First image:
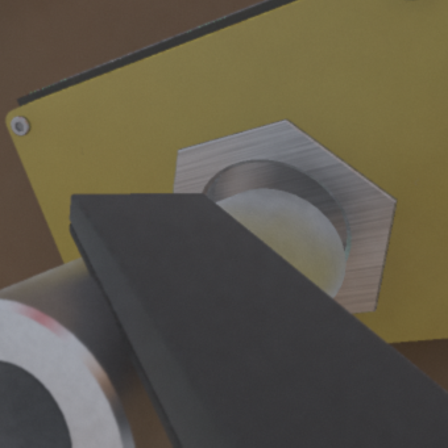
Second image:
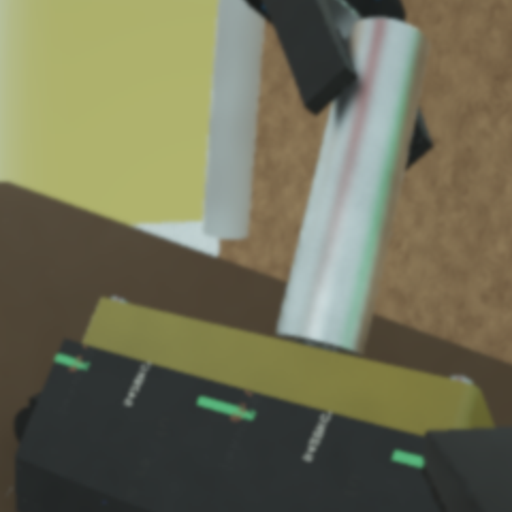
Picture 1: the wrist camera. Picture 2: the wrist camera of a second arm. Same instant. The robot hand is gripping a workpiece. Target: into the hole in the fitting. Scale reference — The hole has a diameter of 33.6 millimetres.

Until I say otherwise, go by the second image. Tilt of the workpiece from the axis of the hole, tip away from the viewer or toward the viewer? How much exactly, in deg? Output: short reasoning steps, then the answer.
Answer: Tip at x=318, y=345
50 mm back along its center line: x=352, y=203
If it were straight, that would be at x=363, y=214
The difference has a component of 9.4 px toward the viewer
At about 1.18 px/mm, that's 9.4 / 1.18 = 8.0 mm
Its rear end leans asin(8.0 / 50) = 9° that way, so its tip points away from the viewer
Answer: Away, 9°

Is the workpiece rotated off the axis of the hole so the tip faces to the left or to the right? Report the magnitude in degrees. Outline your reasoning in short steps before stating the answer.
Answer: Tip at x=318, y=345
50 mm back along its center line: x=352, y=203
If it were straight, that would be at x=363, y=214
The difference has a component of 13.3 px to the left
At about 2.87 px/mm, that's 13.3 / 2.87 = 4.6 mm
Its rear end leans asin(4.6 / 50) = 5° that way, so its tip points to the right
Answer: Right, 5°

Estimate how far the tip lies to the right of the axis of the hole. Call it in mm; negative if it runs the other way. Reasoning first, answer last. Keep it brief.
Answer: Tip at x=318, y=345, hole at x=311, y=384
Gap along the axis ≈ 14.2 mm
Pushed straight in, it lands at x=304, y=384
Its miss has a component of 5.9 px to the left
Scale that way ≈ 3.05 px/mm
Offset = 5.9 / 3.05 = 1.9 mm
Answer: -1.9

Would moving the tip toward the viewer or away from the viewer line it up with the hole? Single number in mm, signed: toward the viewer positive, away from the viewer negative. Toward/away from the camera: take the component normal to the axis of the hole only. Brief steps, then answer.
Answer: The second image: tip at x=318, y=345, hole at x=311, y=384
The first image: tip at x=272, y=251, hole at x=269, y=226
Let g be the gap along the axis, d the offset away from the second image's camera, and s the offset to the right in the second image
s ≈ -1.9 mm
In the second image it looks 13.3 mm out along the axis: 0.98 g - 0.21 d = 13.3
In the first image it looks 3.3 mm across the axis (right is positive): 0.95 d - 0.3 s = 3.3
Solving: g = 14.2 mm, d = 2.9 mm
Answer: 2.9
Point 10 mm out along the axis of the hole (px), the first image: x=260, y=240
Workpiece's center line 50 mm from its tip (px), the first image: x=200, y=301
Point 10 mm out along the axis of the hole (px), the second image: x=320, y=356
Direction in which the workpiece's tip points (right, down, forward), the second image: [-0.25, 0.96, -0.15]
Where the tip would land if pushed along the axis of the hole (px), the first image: x=284, y=231
